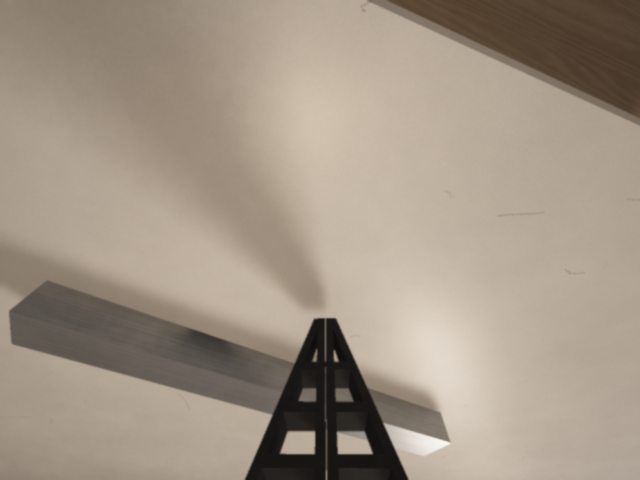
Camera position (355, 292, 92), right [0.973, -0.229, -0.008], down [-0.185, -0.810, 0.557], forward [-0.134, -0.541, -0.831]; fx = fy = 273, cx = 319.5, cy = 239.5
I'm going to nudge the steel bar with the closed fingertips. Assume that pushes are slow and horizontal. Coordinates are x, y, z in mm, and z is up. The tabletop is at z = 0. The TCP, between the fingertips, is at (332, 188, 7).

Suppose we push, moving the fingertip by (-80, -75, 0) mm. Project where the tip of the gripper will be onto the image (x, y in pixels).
(232, 415)

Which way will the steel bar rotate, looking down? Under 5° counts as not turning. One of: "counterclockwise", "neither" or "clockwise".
counterclockwise

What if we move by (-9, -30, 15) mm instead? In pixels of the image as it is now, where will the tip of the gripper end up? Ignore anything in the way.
(320, 392)

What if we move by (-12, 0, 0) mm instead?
(301, 330)

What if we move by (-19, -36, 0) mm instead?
(305, 372)
